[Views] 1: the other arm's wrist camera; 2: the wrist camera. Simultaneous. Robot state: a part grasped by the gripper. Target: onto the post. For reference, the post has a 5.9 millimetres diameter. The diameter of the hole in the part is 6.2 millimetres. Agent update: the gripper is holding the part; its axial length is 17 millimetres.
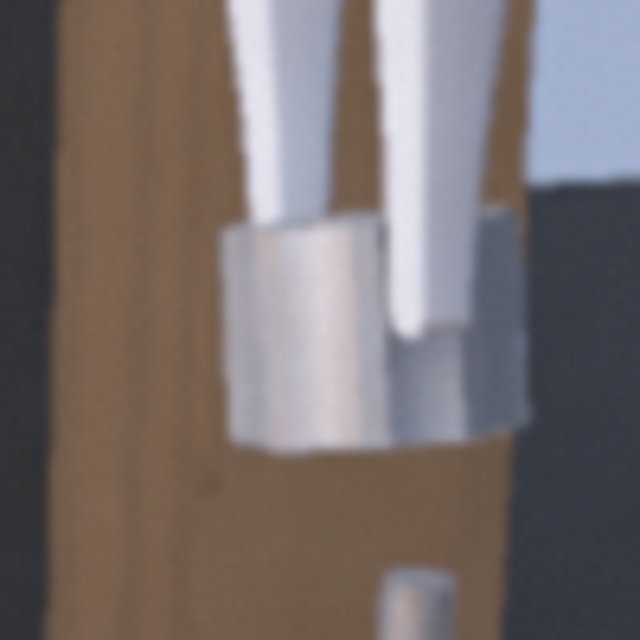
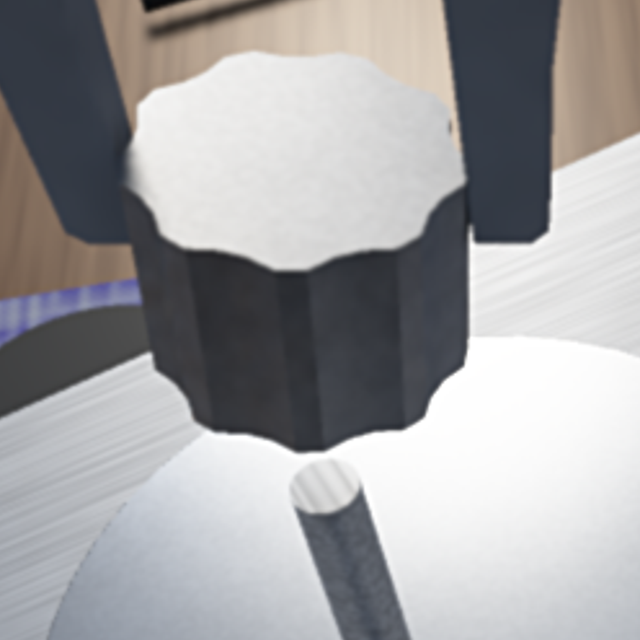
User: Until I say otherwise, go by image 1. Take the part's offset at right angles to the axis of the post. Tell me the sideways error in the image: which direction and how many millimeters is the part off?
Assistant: Left, 4 mm
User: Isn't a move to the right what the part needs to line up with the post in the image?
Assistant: Yes
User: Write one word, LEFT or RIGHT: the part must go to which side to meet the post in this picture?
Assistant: RIGHT
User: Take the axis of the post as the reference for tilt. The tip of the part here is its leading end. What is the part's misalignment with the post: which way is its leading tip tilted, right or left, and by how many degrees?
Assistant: Right, 6 degrees
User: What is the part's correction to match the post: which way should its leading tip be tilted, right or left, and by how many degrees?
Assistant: Left, 6 degrees
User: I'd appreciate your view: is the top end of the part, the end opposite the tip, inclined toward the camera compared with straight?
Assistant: No
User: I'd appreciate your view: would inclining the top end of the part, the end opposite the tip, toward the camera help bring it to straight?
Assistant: Yes
